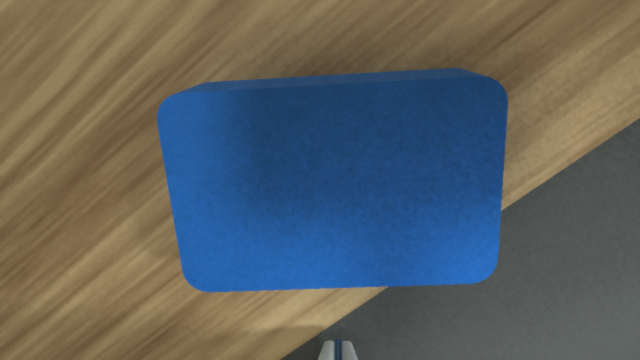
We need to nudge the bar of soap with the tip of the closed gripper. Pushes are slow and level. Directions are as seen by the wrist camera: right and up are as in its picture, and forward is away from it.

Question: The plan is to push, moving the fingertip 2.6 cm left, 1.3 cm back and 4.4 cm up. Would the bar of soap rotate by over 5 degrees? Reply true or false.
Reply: true

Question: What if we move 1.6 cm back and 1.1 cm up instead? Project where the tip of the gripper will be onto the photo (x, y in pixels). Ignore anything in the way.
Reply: [340, 340]
